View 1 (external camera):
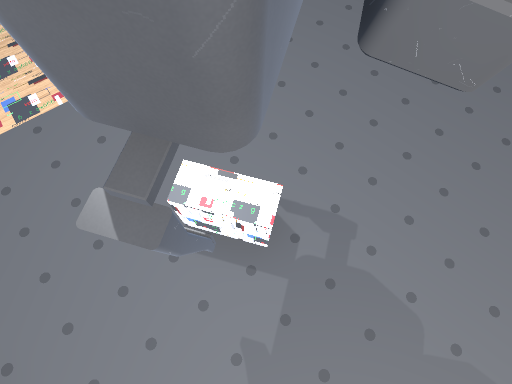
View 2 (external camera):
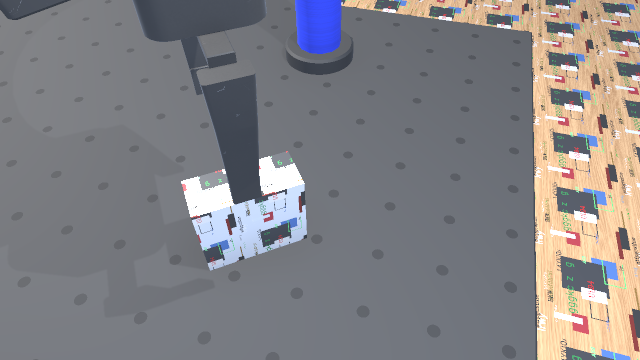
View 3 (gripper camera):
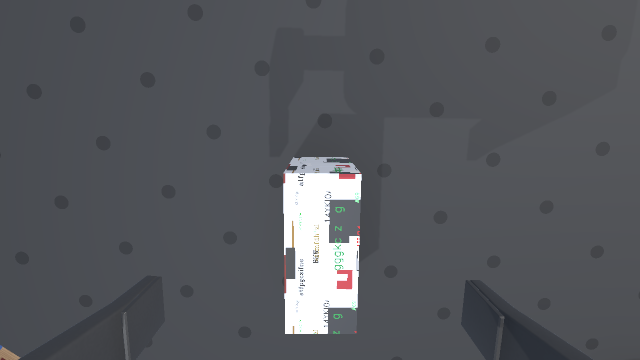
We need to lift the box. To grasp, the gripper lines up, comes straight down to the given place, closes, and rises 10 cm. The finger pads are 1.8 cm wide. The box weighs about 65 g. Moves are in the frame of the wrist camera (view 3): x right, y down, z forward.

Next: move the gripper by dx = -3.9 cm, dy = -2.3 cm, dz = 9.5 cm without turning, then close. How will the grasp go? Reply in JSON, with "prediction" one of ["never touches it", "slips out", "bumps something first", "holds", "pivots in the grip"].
{"prediction": "bumps something first"}

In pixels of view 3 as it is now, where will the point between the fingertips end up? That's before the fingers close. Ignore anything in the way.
[256, 212]

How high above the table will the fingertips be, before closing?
3.0 cm
